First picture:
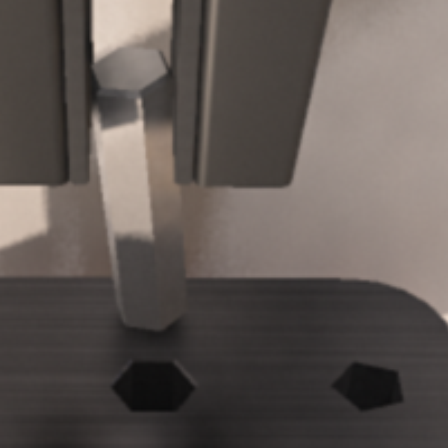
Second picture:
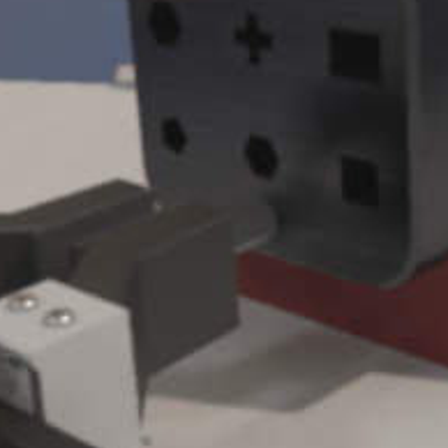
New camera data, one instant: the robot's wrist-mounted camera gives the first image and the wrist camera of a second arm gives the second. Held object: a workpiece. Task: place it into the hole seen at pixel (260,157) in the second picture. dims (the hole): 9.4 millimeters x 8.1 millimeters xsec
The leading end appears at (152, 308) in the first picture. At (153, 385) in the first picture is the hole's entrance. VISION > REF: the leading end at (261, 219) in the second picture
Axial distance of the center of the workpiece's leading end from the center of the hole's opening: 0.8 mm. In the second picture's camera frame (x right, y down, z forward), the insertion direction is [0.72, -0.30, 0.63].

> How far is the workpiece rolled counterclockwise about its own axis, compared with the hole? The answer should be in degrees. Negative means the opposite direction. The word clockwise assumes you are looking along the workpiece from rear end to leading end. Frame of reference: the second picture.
-16
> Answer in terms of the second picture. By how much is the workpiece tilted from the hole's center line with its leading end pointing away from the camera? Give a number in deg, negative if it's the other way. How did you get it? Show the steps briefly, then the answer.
If it were straight, the workpiece would be seen about 49° from end-on
It's seen about 42° from end-on
Its rear end leans 49 - 42 = 7° toward the camera, so its leading end points away from the camera
Answer: 7
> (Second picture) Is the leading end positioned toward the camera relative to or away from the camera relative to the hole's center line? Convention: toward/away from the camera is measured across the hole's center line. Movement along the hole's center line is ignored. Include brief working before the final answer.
The second picture: leading end at (261, 219), hole at (260, 157)
The first picture: leading end at (152, 308), hole at (153, 385)
Let g be the gap along the axis, d the offset away from the second picture's camera, and s the offset downward in the second picture
s ≈ 10.8 mm
In the second picture it looks 4.0 mm out along the axis: 0.74 g + 0.67 d - 0.02 s = 4.0
In the first picture it looks -0.4 mm across the axis (right is positive): 0.88 d - 0.47 s = -0.4
Solving: g = 0.9 mm, d = 5.3 mm
Answer: Away
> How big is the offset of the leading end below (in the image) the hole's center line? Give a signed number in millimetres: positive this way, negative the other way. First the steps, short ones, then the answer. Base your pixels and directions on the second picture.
Leading end at (261, 219), hole at (260, 157)
Gap along the axis ≈ 0.8 mm
Pushed straight in, it lands at (264, 218)
Its miss has a component of 57.8 px down in the image
Scale that way ≈ 5.34 px/mm
Offset = 57.8 / 5.34 = 10.8 mm
Answer: 10.8
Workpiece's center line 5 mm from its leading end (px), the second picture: (245, 225)
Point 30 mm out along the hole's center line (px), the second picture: (139, 204)
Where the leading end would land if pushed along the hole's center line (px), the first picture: (152, 314)
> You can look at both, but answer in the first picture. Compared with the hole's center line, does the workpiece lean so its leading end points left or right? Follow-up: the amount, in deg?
Right, 5 deg
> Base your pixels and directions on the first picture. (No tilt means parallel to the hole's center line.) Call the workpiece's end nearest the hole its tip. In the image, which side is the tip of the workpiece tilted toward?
Right
